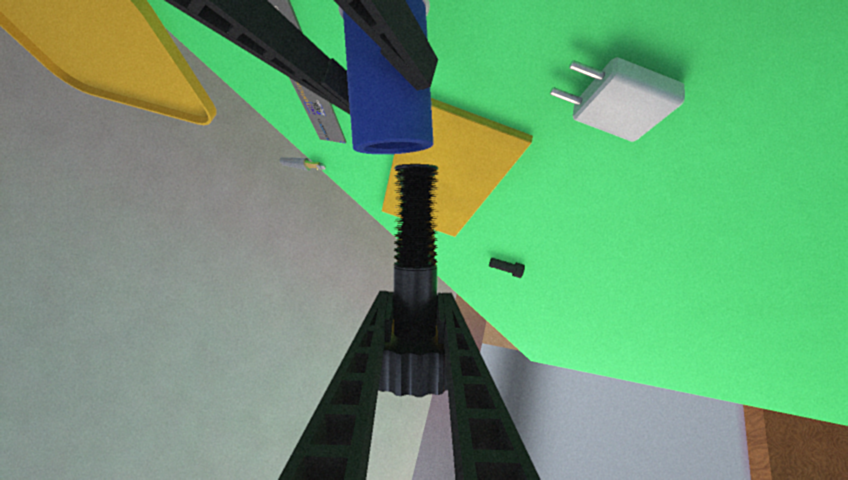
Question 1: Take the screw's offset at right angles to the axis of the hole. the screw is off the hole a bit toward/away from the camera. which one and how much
away, 9.1 mm
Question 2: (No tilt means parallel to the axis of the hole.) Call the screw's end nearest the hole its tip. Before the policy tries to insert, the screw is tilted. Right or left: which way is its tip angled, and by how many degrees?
Right, 4 degrees
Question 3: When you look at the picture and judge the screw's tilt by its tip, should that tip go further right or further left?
The tip should go further left.
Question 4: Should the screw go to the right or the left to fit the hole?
It should go to the left.
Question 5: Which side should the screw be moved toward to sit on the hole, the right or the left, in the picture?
left
